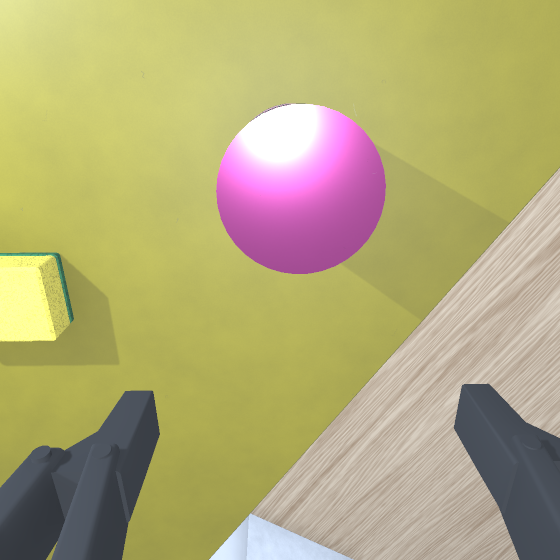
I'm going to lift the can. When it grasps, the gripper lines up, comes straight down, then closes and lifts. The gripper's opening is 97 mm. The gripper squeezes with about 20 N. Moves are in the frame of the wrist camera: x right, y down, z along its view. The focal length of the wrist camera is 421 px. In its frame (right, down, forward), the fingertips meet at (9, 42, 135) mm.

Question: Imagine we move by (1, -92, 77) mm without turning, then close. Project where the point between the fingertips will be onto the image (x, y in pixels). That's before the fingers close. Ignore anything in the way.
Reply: (299, 180)

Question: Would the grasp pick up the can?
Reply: Yes
